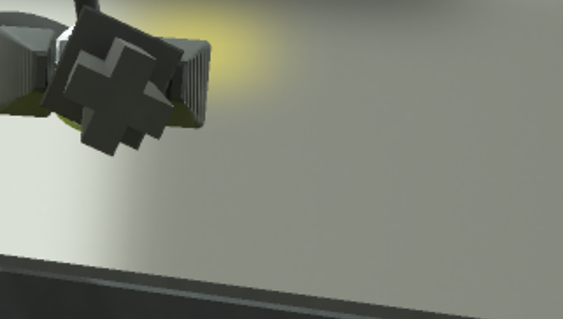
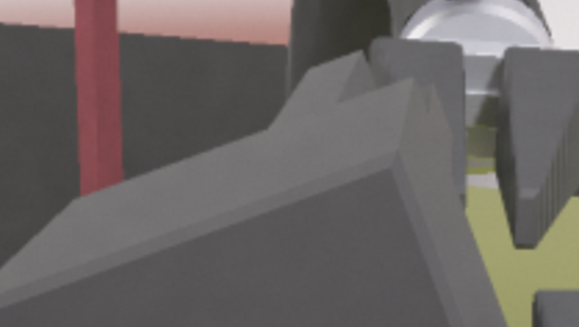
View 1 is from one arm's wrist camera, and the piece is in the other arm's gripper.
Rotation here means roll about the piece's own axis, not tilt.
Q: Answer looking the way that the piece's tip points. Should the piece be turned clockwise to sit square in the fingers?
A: yes

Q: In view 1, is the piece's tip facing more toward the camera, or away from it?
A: toward
